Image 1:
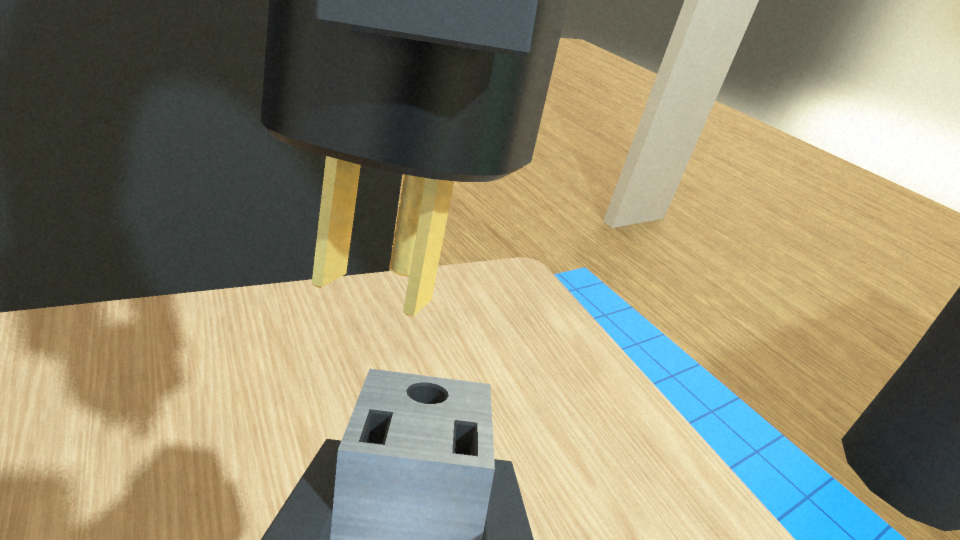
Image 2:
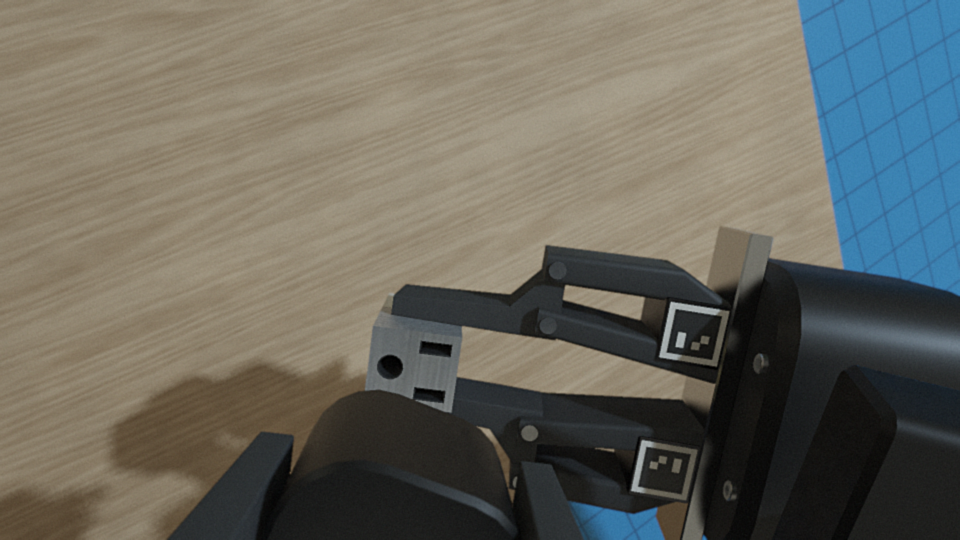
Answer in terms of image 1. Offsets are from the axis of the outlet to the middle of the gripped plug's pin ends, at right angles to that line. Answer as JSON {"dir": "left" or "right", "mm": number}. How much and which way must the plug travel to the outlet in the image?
{"dir": "right", "mm": 7.3}
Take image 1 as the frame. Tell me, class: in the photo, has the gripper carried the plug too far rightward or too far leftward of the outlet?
It has carried it too far leftward.
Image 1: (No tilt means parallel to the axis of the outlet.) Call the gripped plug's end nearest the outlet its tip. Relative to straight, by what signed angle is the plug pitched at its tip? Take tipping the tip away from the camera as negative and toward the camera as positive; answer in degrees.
-3°
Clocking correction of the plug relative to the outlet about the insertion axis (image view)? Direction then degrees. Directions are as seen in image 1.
CCW 16 deg
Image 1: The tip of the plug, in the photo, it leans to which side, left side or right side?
left
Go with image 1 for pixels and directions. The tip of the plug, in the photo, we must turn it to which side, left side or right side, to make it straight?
right
